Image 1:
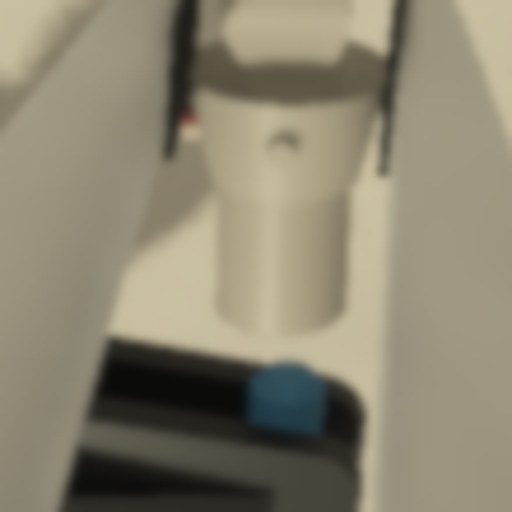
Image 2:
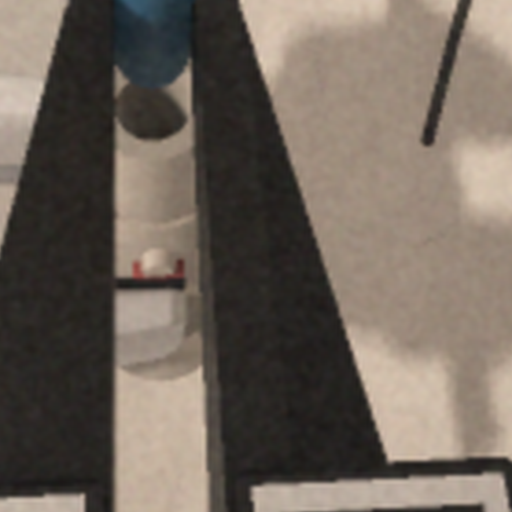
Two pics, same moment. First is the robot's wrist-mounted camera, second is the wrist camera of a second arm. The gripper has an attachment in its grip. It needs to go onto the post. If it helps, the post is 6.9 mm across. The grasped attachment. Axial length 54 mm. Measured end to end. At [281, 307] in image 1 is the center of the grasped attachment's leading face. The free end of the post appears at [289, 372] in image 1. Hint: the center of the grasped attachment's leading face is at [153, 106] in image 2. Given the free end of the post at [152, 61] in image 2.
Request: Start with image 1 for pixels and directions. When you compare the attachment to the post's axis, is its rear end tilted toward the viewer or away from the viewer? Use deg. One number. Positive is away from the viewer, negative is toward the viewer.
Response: 2

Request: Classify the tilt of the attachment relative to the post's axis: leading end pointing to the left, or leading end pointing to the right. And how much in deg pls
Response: Right, 3 degrees
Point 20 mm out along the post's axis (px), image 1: [307, 179]
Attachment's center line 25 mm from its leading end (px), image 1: [289, 53]
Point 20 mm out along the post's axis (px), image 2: [150, 150]
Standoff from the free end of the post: 7 mm
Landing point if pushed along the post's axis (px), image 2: [154, 73]
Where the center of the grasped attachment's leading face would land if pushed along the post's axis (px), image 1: [275, 371]

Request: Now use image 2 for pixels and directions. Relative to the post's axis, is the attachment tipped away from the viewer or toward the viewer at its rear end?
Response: Toward

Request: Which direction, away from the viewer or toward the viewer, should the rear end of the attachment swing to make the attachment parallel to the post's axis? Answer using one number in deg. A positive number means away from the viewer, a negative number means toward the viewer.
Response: 3

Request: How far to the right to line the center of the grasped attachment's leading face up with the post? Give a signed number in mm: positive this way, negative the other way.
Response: 0
